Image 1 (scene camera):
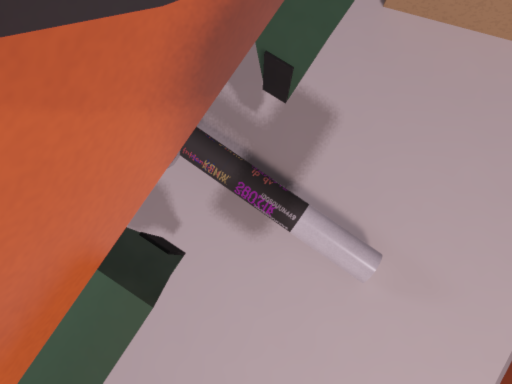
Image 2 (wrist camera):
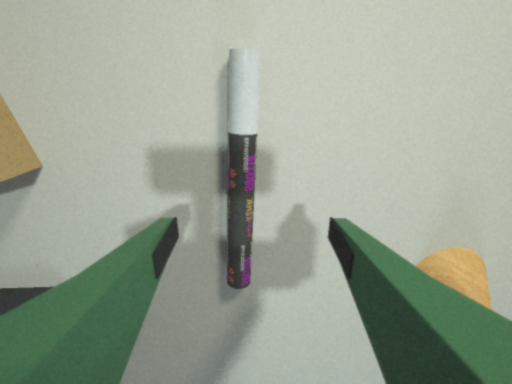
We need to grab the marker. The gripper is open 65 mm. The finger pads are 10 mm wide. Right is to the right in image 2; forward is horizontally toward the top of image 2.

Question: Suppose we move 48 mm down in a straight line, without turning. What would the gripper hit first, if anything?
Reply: Nothing
